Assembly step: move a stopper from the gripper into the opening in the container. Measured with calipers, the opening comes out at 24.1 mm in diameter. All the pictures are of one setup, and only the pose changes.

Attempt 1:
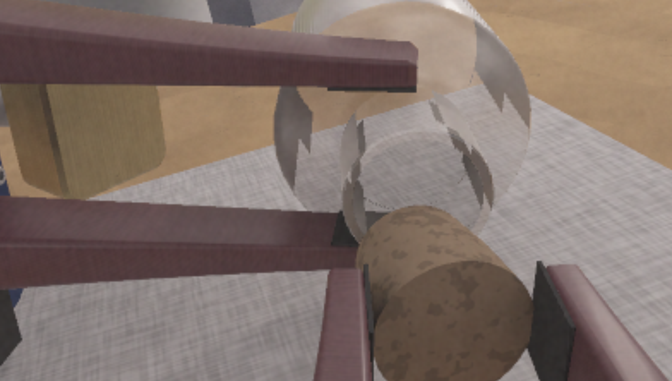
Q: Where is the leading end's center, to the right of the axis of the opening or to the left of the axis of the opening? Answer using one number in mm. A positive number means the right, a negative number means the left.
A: -3.1
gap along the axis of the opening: 9.3 mm

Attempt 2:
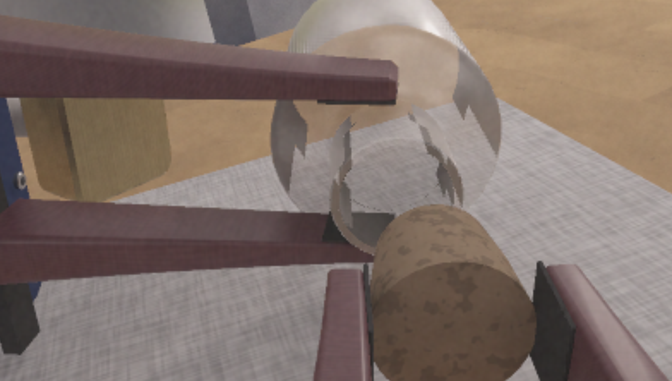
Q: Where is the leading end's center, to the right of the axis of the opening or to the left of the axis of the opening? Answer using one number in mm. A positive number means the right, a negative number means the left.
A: 4.4
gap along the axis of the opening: 25.3 mm

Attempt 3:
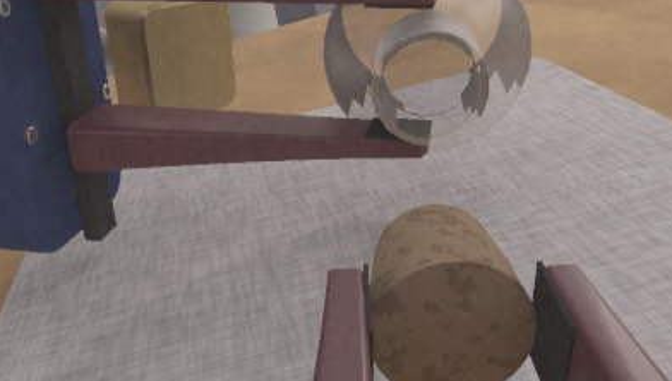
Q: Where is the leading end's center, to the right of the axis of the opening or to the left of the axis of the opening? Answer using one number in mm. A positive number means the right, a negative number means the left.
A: -2.4
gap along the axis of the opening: 56.8 mm

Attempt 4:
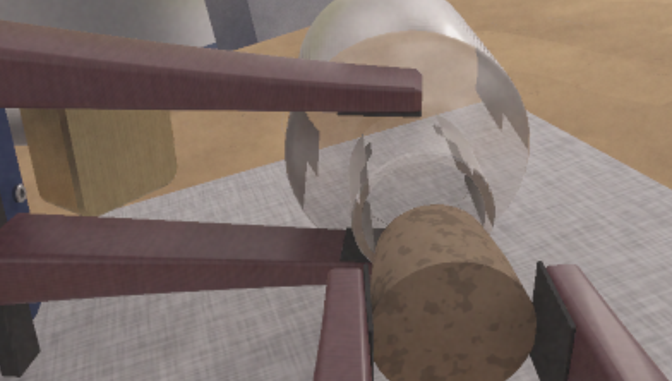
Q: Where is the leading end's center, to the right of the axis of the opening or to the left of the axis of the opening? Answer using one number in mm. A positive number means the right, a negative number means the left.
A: 0.0
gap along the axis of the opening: 14.3 mm

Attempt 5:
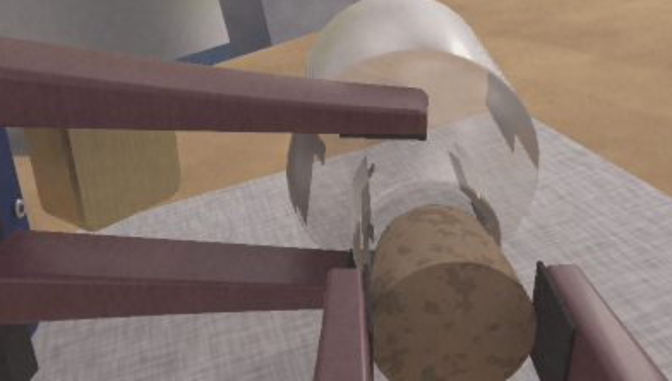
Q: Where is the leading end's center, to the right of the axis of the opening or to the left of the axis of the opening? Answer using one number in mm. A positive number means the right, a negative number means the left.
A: 0.6
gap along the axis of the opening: 7.6 mm

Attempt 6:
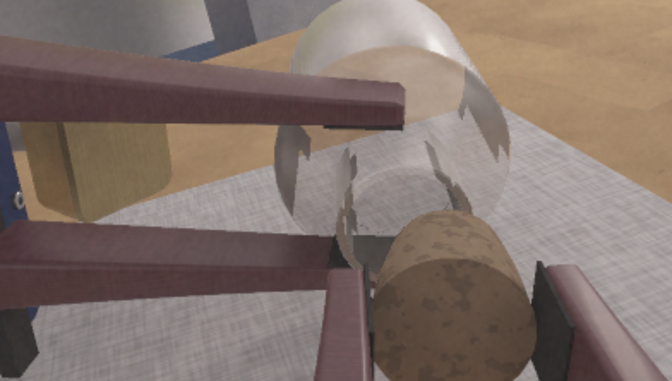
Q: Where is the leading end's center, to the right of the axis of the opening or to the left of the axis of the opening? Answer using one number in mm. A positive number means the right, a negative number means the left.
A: 6.2
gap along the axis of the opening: 19.3 mm
